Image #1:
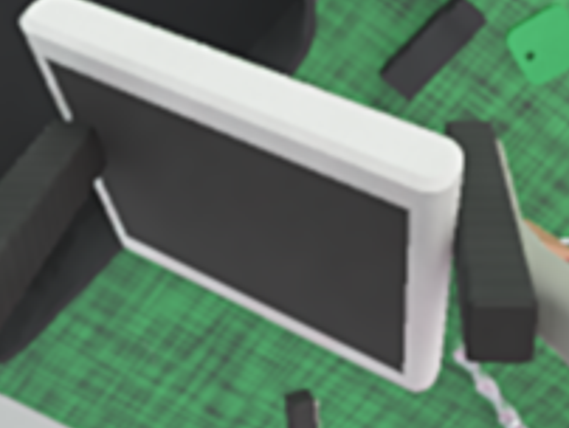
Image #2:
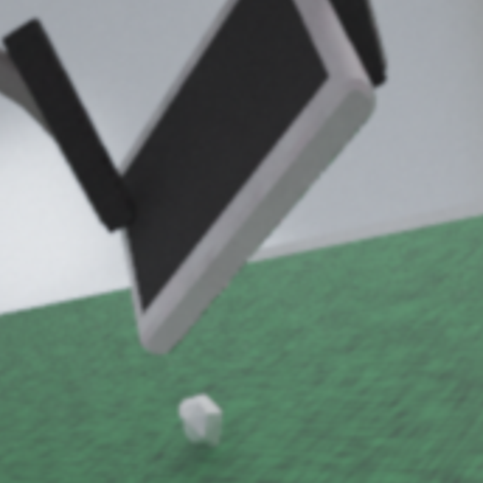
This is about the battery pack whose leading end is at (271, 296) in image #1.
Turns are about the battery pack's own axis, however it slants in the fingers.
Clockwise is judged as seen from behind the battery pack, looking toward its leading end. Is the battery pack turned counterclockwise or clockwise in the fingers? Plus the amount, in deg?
25.5 degrees clockwise
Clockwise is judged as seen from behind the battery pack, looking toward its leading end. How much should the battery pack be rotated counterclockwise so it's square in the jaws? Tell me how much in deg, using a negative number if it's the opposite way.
25.5
